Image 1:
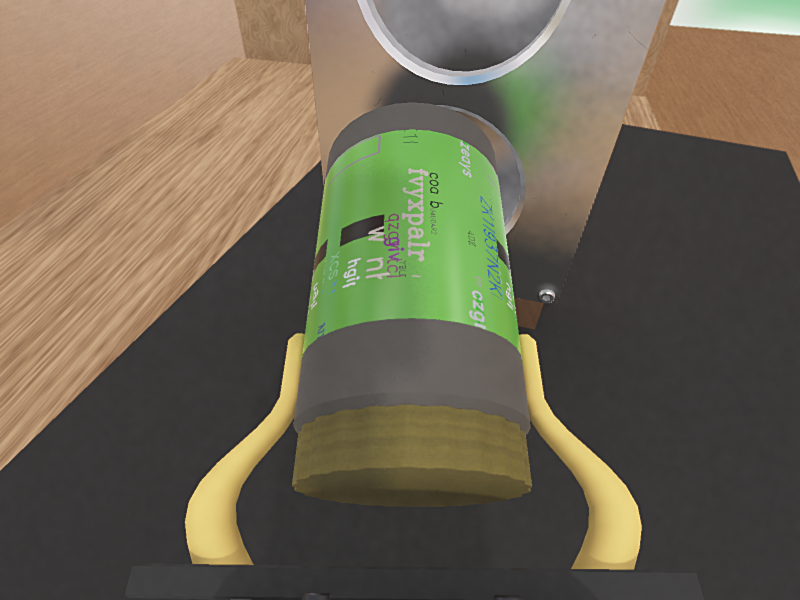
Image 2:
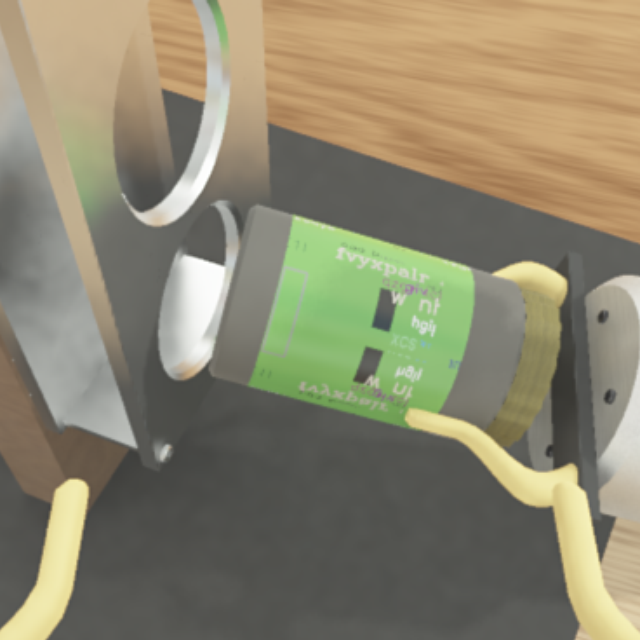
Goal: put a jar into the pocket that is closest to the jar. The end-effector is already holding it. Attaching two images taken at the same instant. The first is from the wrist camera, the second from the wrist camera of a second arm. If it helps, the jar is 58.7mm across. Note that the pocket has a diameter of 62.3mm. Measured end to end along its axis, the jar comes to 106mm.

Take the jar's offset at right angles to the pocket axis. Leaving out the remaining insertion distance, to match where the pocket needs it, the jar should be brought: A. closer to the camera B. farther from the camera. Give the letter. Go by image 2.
B
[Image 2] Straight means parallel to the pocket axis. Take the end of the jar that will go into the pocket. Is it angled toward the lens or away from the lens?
Toward the lens
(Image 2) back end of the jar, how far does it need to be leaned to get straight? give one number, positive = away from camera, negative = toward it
-20.7°
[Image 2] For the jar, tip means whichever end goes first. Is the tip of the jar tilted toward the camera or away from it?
toward
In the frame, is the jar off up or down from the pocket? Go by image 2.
up
